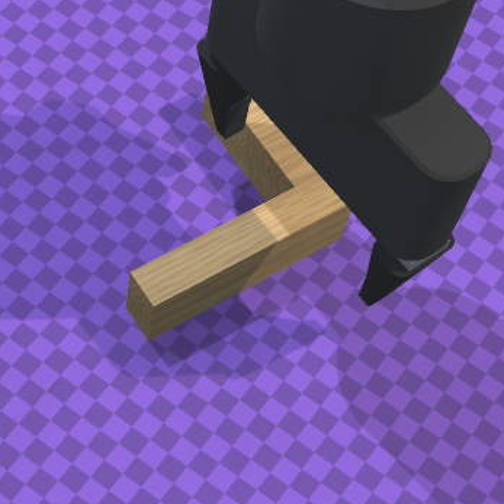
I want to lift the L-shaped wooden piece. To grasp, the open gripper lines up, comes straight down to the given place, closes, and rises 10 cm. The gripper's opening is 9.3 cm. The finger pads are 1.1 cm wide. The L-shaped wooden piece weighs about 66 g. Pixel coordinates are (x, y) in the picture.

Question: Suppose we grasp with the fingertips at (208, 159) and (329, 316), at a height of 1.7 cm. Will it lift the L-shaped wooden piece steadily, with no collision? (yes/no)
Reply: yes
